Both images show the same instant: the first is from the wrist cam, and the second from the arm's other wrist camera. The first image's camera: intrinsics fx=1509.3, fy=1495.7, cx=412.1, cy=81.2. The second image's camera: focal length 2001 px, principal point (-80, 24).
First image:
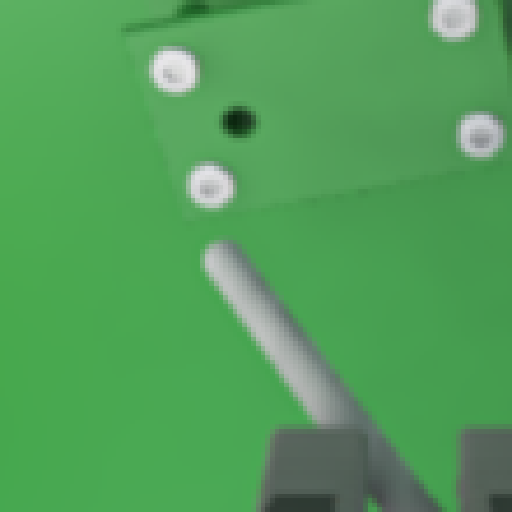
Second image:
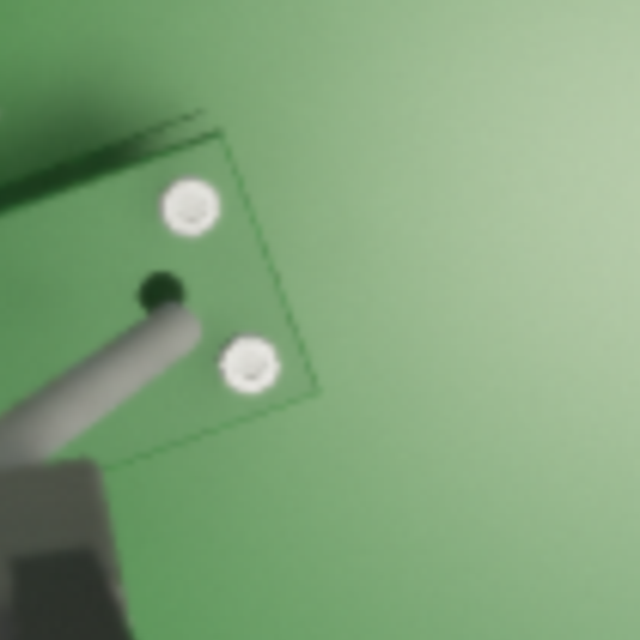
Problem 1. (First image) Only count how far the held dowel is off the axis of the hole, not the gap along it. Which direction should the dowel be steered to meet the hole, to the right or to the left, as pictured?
It should be steered to the left.

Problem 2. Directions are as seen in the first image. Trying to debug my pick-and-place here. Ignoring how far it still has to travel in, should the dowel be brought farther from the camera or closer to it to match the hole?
Closer

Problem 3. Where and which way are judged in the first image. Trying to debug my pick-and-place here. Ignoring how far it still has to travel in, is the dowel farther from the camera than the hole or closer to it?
Farther

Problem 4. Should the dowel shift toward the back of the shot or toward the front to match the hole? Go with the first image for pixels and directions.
Toward the front

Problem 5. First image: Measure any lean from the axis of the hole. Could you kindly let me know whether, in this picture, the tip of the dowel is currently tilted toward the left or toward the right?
The tip is tilted toward the left.
